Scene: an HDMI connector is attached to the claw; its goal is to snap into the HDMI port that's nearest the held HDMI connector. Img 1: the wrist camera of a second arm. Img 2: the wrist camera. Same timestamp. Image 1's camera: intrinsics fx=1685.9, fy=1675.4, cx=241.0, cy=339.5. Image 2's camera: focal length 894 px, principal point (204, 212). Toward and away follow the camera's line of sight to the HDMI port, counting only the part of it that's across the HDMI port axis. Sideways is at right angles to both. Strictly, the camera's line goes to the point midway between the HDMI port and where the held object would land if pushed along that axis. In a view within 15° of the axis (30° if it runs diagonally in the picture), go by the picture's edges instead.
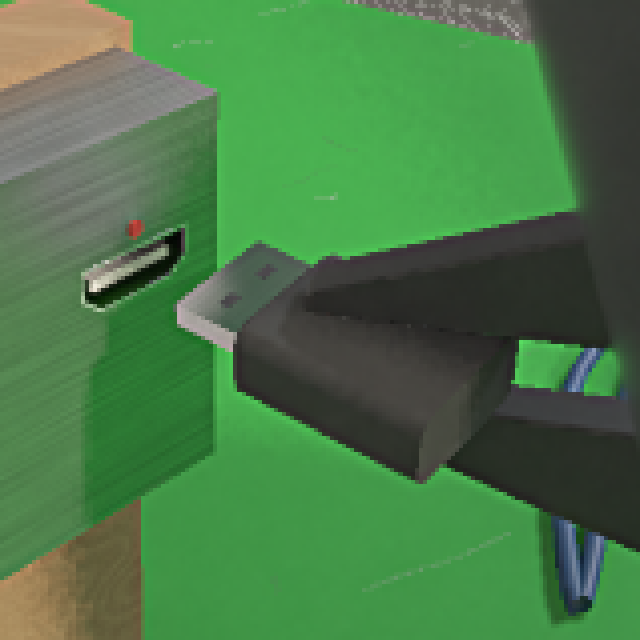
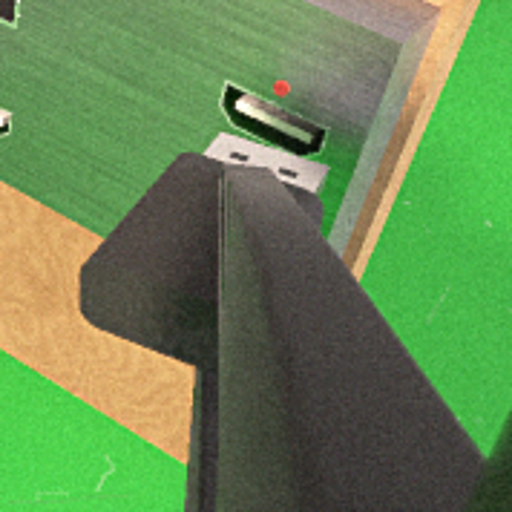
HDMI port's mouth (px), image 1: (134, 270)
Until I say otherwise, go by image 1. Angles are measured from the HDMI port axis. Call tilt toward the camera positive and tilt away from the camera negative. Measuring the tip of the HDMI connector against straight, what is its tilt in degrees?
+7°
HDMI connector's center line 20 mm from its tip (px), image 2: (209, 253)
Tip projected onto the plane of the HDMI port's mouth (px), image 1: (163, 258)
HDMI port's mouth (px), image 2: (270, 123)
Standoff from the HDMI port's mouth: 8.2 mm
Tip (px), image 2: (272, 163)
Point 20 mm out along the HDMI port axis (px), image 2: (195, 185)
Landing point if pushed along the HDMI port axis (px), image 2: (298, 139)
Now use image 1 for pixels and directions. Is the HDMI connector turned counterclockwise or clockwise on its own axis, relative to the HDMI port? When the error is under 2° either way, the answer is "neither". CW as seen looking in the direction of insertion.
Counterclockwise
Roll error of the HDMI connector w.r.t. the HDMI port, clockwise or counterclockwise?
Counterclockwise
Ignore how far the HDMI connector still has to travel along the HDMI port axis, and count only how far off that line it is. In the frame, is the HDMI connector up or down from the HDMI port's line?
It's up from the line in the frame.
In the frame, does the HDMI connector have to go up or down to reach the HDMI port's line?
It has to go down in the frame.
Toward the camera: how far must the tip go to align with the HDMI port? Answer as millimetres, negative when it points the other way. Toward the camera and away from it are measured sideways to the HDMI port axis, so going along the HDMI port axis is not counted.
3.3
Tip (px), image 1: (216, 287)
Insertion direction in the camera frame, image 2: [0.48, -0.43, 0.76]
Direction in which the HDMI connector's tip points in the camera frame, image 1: [-0.79, -0.40, 0.46]
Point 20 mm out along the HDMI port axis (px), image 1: (268, 345)
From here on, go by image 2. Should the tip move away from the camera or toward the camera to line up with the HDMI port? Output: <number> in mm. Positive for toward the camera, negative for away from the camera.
-1.8
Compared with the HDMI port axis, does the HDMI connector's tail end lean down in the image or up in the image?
Down
